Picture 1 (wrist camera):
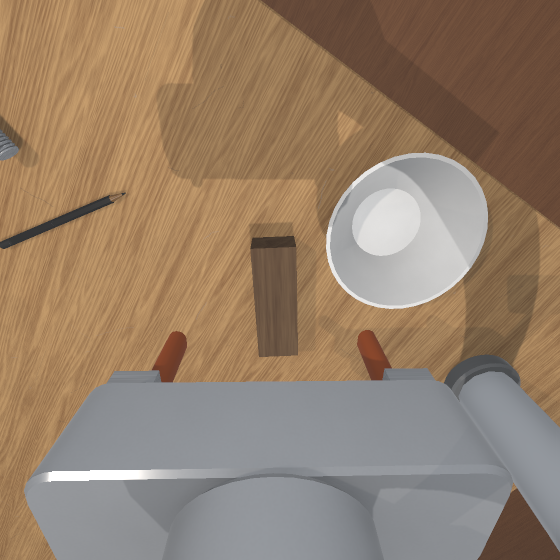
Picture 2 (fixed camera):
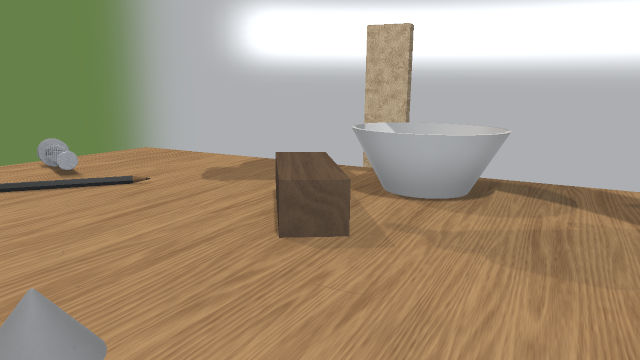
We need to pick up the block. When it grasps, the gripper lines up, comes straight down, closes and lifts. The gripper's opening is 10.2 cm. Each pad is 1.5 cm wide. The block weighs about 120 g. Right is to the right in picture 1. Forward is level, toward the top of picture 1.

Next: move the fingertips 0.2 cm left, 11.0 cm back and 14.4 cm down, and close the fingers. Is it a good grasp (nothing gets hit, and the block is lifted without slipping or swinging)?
Yes.
